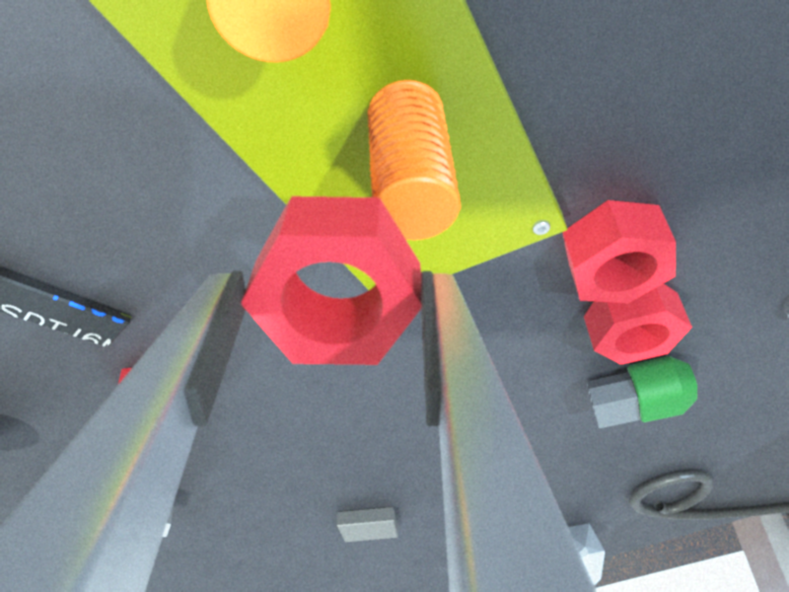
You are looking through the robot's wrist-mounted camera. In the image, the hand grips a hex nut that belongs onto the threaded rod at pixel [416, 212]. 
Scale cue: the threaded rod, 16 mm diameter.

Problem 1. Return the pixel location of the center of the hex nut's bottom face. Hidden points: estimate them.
(338, 260)
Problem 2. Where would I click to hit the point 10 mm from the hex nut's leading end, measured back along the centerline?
(333, 292)
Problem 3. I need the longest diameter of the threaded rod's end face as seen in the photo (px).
81
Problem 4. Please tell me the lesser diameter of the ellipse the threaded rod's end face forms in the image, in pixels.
58
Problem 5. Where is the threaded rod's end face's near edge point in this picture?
(417, 181)
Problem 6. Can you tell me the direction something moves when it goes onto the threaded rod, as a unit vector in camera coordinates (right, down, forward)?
[-0.06, -0.80, 0.60]
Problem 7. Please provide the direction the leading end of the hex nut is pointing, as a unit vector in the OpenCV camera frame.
[0.00, -0.59, 0.81]
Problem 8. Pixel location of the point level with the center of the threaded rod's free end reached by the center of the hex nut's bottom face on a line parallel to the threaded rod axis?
(338, 239)
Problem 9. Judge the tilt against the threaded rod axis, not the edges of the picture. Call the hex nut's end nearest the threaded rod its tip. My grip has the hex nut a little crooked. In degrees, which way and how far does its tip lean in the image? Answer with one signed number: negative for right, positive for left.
-3°
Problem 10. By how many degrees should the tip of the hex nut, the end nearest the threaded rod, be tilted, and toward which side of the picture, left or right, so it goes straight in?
3° to the left
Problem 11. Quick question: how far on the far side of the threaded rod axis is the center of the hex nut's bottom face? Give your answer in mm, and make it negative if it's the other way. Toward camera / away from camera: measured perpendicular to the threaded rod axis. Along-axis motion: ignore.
5.9
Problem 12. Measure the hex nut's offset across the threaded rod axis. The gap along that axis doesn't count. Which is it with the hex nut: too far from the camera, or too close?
Too far from the camera, 5.9 mm.
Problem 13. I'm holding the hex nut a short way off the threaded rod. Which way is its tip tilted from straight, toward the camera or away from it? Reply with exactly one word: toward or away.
away
